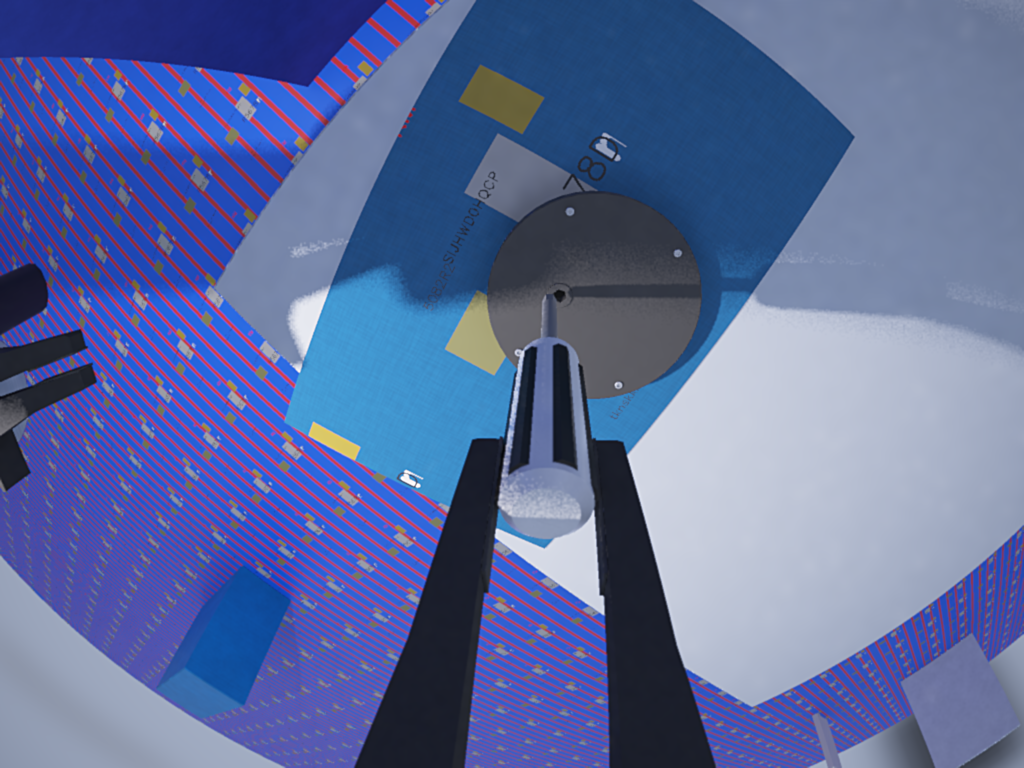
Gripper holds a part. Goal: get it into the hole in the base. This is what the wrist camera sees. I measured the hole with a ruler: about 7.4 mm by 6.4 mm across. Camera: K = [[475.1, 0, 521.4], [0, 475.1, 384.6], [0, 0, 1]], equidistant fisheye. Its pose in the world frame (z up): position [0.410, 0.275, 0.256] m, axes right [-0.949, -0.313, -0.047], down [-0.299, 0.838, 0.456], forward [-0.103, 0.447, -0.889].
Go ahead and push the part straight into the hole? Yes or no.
No. Roll the part 19° clockwise, as seen from its back end. Shift the part 5.3 mm right and 1.9 mm farther from the camera. Then guide it straight in.

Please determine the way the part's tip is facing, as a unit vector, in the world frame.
[-0.01, -0.01, -1.00]

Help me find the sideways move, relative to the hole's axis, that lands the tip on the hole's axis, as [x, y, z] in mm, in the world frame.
[-5.6, -0.3, 0.0]

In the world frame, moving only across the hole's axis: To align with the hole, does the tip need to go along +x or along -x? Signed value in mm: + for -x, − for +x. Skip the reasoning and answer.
5.6

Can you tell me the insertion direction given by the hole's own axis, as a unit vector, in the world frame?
[0.00, 0.00, -1.00]
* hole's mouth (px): x=559, y=295
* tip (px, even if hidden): x=549, y=299
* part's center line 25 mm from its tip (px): x=549, y=315
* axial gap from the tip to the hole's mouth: 11.8 mm
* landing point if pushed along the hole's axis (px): x=549, y=293
